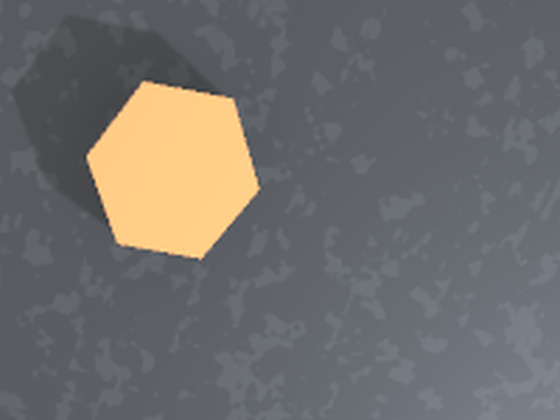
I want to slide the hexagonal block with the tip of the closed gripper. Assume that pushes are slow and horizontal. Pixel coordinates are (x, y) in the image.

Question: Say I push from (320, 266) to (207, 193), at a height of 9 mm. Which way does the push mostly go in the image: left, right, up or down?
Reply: left

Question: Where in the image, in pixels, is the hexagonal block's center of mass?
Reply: (171, 170)

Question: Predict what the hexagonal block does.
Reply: It slides along with almost no turn.
